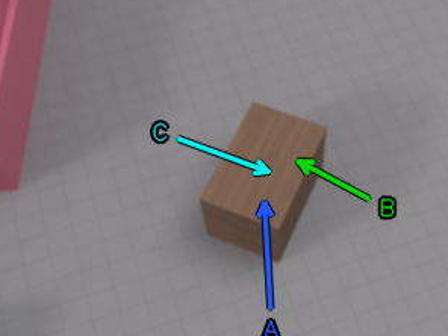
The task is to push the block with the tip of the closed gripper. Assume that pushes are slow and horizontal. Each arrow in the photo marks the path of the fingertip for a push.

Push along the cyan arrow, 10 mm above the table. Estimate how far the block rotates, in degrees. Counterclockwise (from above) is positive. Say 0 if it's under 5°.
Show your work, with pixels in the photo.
The push goes from [179, 139] to [268, 171].
In the photo, it goes mostly right.
The center of mass is at [266, 181]. Projected to the push's height, it's at [266, 191].
The push's line passes above the center of mass.
Pushing right, above the center of mass, turns it clockwise.
Answer: -30
